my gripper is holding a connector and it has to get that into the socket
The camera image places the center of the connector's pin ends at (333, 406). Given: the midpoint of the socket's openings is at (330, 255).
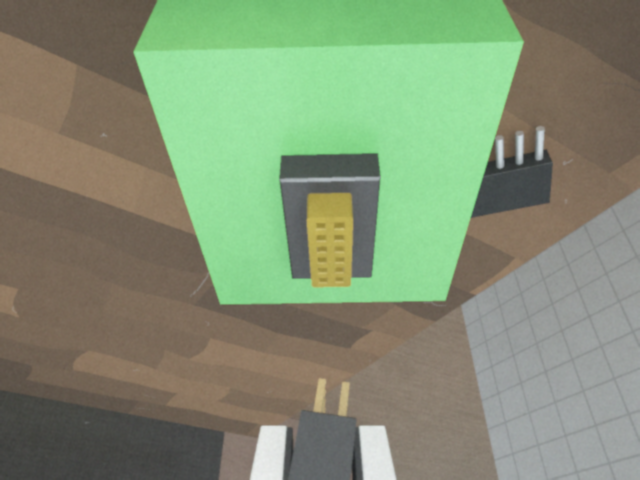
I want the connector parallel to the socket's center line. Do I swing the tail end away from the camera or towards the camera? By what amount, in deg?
Away, 1 deg

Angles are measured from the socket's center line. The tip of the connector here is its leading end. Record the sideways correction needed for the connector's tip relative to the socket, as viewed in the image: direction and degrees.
Left, 9°

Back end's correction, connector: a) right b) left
a

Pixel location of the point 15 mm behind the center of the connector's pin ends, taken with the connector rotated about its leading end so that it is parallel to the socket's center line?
(334, 474)

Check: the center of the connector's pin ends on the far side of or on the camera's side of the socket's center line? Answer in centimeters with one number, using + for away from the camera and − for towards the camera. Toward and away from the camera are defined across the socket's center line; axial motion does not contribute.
0.04

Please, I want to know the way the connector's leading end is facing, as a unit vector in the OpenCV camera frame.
[0.15, -0.74, 0.65]

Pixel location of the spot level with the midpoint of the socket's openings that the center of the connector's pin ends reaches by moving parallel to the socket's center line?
(330, 256)

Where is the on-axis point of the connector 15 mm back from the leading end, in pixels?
(323, 473)

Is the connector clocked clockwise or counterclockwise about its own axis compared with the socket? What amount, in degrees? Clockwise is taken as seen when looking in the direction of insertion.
Clockwise, 1 deg

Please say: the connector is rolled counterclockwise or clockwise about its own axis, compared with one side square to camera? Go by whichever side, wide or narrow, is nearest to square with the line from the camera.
Counterclockwise
